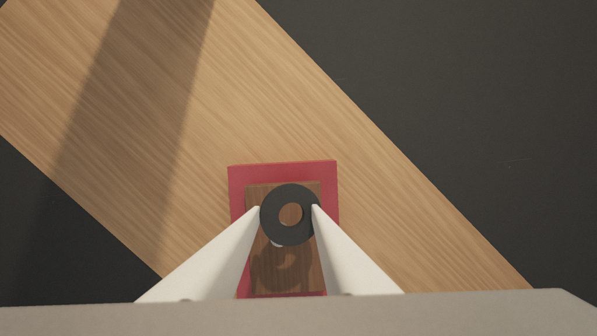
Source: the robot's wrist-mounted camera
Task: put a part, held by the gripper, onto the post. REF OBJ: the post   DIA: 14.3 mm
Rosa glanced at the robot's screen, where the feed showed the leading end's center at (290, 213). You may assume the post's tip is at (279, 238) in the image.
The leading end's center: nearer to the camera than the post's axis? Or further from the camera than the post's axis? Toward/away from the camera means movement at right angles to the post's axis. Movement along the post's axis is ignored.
nearer

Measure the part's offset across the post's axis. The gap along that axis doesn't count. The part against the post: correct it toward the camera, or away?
away

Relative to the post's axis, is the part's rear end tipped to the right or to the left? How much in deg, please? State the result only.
14 degrees right

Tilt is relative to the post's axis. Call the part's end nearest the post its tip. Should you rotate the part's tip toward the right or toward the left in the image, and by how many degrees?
Toward the right, 14°

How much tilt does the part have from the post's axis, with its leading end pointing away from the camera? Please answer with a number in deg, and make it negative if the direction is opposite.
2
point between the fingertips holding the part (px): (285, 212)
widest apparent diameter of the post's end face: 18 px
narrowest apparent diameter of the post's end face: 17 px
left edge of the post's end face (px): (270, 237)
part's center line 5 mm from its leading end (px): (291, 215)
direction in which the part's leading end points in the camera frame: [-0.26, -0.08, 0.96]
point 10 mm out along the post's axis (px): (278, 243)
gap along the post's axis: 21 mm
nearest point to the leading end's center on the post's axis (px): (277, 248)
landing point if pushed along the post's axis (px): (290, 206)
